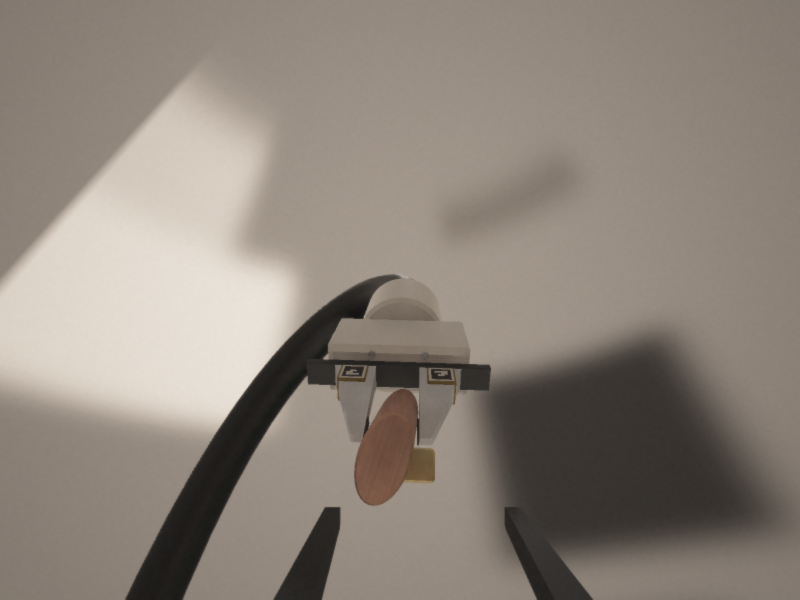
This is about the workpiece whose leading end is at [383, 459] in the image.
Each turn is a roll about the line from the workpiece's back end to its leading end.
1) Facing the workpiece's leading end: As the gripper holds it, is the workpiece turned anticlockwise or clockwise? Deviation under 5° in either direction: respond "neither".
Clockwise
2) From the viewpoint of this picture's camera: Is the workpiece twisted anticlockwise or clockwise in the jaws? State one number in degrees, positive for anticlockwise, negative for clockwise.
-17
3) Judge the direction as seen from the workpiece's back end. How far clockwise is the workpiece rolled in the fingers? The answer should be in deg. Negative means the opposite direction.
-17
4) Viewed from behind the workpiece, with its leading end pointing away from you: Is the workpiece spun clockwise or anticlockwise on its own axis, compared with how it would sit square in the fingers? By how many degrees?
17° anticlockwise
